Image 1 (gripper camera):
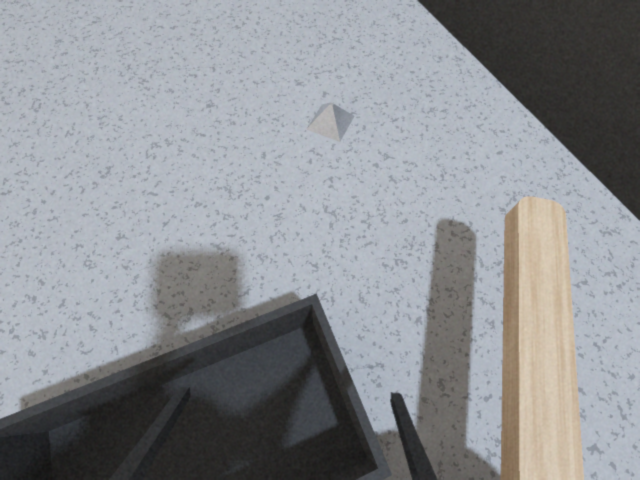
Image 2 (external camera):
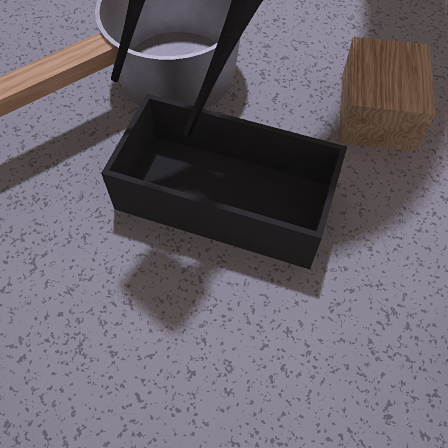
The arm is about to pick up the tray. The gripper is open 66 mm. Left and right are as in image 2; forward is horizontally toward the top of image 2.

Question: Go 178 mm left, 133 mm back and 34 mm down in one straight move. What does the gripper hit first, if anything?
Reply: Nothing
